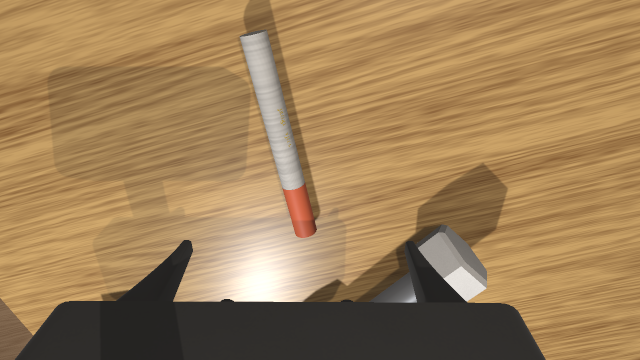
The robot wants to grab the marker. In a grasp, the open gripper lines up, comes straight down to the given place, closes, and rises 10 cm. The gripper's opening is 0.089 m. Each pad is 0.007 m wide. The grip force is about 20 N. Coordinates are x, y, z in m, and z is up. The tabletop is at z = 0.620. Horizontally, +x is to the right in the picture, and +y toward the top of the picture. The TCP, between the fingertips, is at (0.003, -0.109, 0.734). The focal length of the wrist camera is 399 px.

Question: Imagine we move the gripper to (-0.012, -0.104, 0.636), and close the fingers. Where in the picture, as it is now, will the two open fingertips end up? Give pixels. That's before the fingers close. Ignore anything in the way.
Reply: (213, 143) and (354, 143)

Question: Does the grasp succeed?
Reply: No
